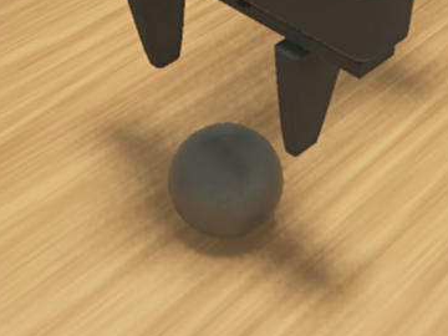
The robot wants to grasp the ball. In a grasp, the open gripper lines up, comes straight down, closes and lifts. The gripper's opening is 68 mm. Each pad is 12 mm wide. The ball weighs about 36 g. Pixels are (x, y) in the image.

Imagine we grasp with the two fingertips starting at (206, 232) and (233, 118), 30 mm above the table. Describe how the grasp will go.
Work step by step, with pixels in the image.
Way in: clear.
The fingers overlap it by 19 mm from their tips.
Width at the pads: 46 mm
Once gripped, the pads press on it about 10° from head-on.
Weight: about 36 g
Center of mass: (226, 180), 2 mm horizontally from the middle of where it's gripped
The pads can hold that.
Answer: It's held firmly, and lifts cleanly.
